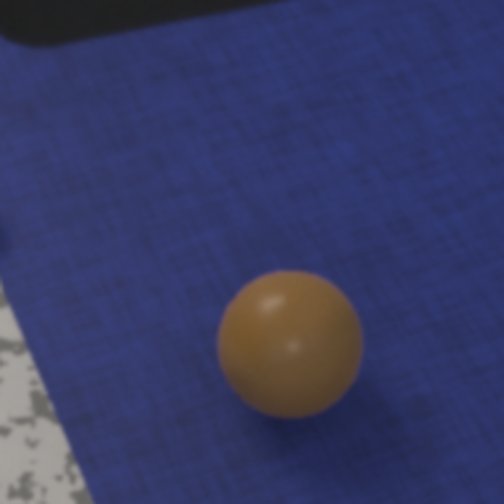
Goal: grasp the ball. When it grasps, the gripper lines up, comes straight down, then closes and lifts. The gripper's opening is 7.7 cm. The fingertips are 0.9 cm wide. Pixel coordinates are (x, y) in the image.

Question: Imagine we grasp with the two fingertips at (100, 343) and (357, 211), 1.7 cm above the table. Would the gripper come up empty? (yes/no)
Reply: yes
